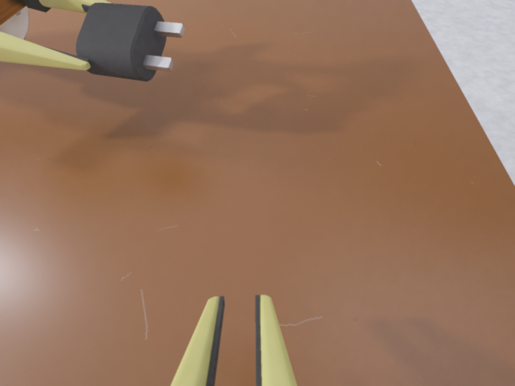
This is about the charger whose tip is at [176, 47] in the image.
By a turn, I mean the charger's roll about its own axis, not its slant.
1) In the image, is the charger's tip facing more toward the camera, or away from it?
Toward
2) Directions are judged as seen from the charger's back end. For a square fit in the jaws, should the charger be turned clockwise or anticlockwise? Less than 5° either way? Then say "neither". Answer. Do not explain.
Anticlockwise
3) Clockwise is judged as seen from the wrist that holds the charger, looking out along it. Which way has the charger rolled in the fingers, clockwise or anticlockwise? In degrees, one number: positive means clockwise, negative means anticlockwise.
19
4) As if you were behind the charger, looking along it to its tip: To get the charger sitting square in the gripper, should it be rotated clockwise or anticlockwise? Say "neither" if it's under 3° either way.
Anticlockwise
